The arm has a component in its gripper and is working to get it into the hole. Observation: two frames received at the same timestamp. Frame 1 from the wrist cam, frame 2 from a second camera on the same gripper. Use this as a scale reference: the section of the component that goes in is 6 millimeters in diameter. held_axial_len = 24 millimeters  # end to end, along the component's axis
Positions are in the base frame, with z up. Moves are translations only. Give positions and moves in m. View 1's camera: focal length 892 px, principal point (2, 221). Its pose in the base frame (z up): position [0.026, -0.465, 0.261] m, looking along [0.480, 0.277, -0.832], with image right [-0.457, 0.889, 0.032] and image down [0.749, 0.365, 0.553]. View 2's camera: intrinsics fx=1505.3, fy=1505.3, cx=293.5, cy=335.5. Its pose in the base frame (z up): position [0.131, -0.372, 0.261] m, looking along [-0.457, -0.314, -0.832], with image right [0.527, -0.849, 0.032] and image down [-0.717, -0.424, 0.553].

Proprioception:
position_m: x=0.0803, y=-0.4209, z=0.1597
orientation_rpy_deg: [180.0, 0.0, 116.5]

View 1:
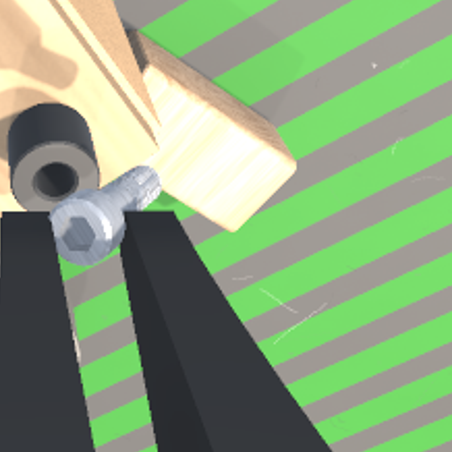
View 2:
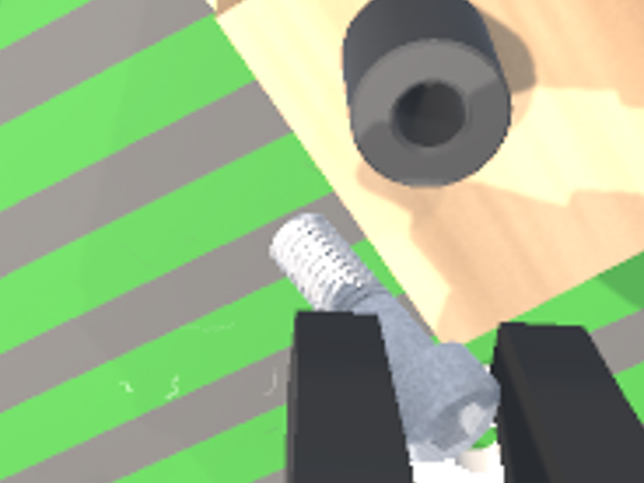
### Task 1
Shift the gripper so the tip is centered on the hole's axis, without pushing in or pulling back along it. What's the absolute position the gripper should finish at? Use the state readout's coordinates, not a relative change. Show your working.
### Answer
Now at x=0.0803, y=-0.4209, z=0.1597
Move by x=0.0117, y=-0.0078, z=0.0000
x: 0.0803 + 0.0117 = 0.0920
y: -0.4209 - 0.0078 = -0.4287
z: 0.1597 + 0.0000 = 0.1597
Answer: x=0.0920, y=-0.4287, z=0.1597

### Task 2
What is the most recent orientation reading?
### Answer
[180.0, 0.0, 116.5]

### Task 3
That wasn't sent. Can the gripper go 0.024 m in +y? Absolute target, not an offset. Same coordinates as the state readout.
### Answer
x=0.0803, y=-0.3969, z=0.1597
